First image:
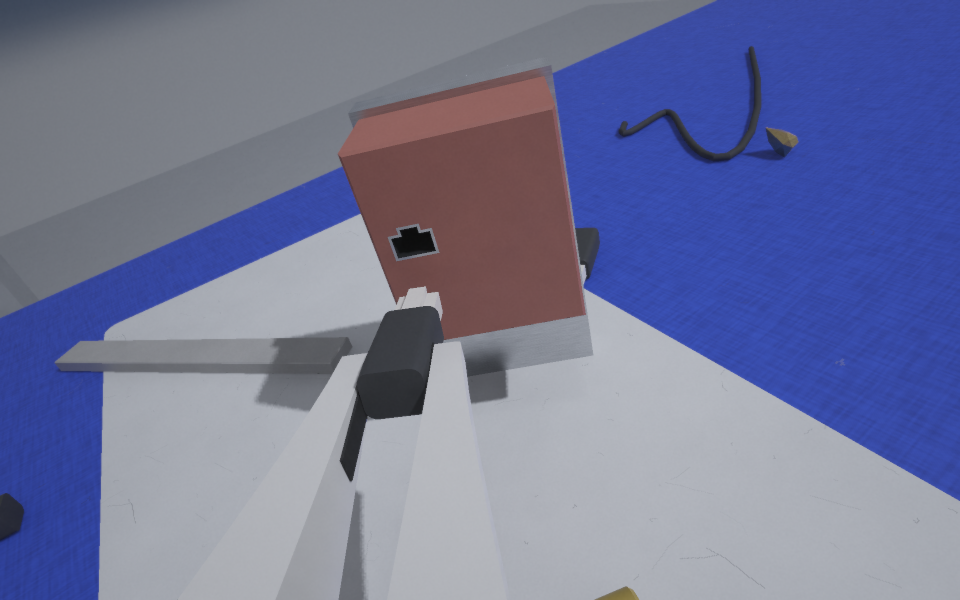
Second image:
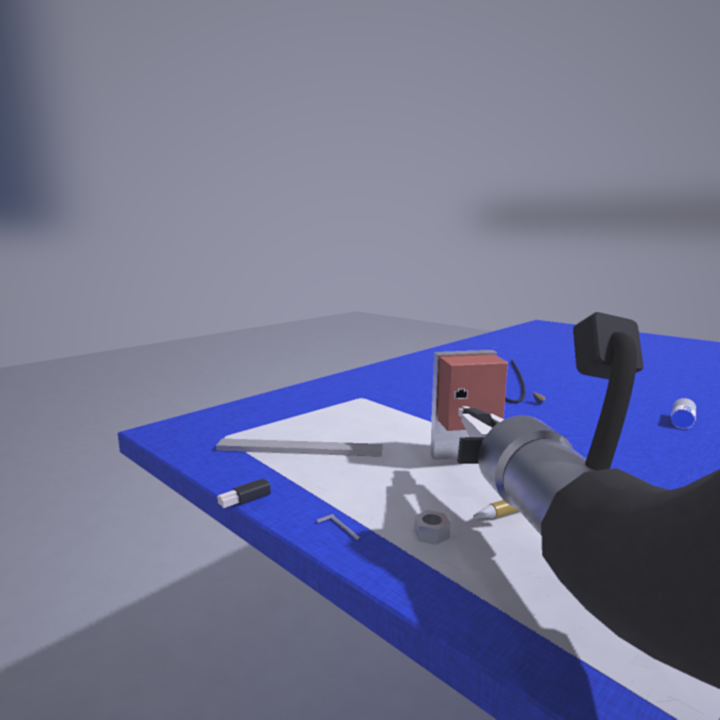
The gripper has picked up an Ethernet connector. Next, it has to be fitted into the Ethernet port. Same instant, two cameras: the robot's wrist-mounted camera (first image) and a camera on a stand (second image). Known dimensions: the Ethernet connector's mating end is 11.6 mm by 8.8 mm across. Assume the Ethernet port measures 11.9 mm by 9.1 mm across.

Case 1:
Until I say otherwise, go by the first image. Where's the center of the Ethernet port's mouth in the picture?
[413, 244]

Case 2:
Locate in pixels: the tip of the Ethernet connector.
[421, 304]

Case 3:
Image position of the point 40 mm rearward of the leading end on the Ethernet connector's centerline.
[398, 378]

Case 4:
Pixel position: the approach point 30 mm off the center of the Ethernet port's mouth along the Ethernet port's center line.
[401, 302]

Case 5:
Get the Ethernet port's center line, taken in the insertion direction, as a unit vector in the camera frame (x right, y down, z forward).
[0.00, -0.58, 0.82]

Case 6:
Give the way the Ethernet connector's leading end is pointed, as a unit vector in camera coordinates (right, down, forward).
[0.03, -0.43, 0.90]

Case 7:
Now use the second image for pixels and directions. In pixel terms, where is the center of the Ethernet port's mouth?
[461, 394]

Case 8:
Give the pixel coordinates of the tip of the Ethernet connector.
[463, 411]

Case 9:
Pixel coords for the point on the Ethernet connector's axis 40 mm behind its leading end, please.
[480, 419]

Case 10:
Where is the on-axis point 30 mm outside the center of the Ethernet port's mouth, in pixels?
[472, 404]

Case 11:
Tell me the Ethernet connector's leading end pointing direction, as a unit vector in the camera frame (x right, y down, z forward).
[-0.17, -0.07, 0.98]

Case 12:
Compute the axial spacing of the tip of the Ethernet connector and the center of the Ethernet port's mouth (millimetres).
11.3 mm

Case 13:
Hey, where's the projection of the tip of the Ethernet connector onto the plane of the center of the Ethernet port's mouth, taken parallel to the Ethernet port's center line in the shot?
[459, 408]

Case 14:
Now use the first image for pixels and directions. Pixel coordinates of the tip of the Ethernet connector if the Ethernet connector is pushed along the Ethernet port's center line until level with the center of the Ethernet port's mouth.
[424, 283]

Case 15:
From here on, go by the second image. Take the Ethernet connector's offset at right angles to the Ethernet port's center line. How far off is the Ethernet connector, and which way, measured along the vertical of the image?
13.9 mm toward the bottom

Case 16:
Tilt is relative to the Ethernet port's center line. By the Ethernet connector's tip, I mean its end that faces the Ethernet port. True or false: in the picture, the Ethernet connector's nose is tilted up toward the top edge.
False

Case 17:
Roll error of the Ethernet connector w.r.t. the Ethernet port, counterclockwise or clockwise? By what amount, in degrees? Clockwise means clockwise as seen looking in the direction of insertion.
Clockwise, 3 degrees

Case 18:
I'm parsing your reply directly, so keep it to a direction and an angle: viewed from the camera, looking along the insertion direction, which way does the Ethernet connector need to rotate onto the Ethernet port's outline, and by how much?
counterclockwise 3°

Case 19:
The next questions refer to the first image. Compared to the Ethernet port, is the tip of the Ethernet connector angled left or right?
Right.

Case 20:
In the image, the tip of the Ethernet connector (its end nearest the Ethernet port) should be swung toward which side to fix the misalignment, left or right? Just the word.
left
